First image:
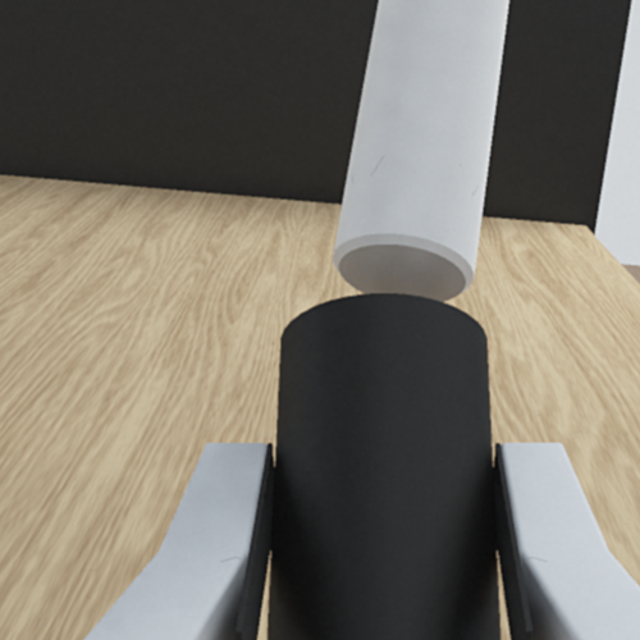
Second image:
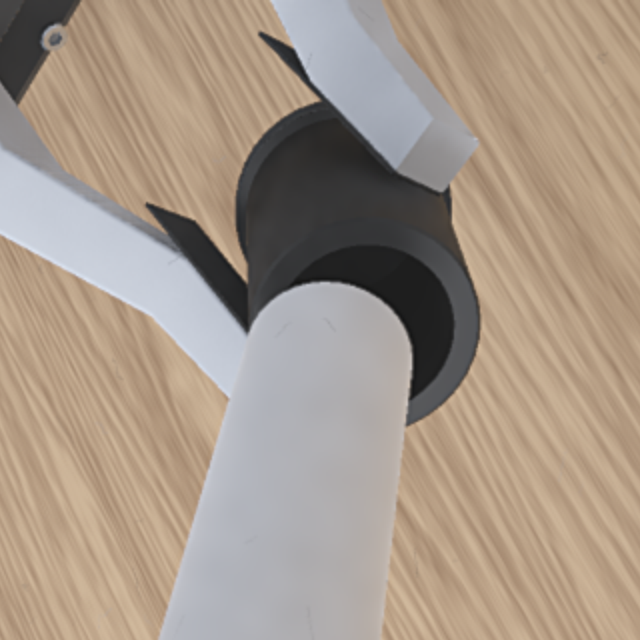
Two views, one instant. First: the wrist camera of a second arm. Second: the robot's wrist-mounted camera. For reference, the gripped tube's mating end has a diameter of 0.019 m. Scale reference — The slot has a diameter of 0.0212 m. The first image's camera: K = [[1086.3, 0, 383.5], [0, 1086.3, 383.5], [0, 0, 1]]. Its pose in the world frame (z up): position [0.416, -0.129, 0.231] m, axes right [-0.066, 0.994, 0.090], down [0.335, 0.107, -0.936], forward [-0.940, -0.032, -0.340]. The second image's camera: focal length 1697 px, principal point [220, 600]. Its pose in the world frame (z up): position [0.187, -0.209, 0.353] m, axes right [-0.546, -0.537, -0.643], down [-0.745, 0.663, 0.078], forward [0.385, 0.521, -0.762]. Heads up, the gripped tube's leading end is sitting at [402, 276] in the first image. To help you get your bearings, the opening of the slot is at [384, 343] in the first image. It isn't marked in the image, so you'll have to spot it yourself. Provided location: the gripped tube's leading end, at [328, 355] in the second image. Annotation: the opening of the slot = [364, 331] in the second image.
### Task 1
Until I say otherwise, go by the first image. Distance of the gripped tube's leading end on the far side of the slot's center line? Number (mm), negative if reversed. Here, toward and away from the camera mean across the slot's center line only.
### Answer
-3.9
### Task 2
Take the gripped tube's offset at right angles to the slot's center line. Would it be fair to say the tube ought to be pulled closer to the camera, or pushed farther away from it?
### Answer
pushed
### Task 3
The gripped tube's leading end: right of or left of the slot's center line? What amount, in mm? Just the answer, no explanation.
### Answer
Right, 2.4 mm
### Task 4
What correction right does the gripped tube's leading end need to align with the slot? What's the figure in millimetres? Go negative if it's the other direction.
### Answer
-2.4
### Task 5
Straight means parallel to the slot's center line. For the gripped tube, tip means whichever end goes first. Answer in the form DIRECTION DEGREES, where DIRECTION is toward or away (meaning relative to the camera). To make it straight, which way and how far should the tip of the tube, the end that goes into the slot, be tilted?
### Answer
toward 4
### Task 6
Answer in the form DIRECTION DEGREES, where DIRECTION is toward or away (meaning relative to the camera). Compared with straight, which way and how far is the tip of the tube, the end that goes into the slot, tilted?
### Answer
away 4
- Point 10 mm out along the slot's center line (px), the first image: [384, 278]
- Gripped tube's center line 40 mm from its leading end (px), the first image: [439, 33]
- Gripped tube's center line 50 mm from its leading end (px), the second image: [278, 606]
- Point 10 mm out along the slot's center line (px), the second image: [370, 364]
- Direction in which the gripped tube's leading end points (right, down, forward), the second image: [0.14, -0.57, 0.81]
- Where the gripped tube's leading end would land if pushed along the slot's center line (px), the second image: [325, 329]
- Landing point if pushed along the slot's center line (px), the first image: [402, 329]
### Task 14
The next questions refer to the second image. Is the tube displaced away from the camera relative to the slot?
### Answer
No
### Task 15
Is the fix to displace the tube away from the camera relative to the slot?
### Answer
Yes
